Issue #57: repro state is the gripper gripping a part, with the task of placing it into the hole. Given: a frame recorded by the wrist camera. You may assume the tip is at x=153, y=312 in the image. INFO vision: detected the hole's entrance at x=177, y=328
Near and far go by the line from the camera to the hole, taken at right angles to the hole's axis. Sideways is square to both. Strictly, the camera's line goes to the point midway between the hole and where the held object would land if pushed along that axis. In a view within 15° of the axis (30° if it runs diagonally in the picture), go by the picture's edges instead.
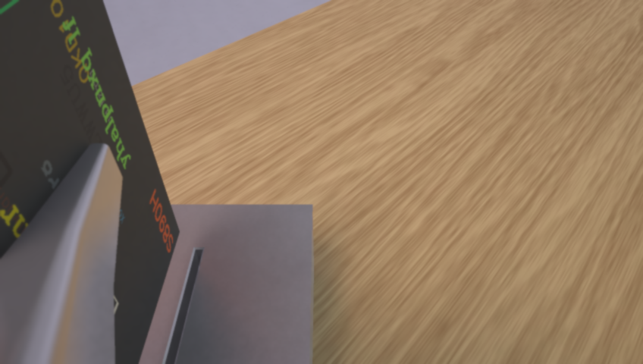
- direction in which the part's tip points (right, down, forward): [0.00, 0.74, 0.68]
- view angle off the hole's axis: 33°
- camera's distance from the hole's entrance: 13.2 cm
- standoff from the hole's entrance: 9.0 mm
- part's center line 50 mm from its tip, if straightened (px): x=81, y=163
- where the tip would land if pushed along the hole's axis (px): x=161, y=329
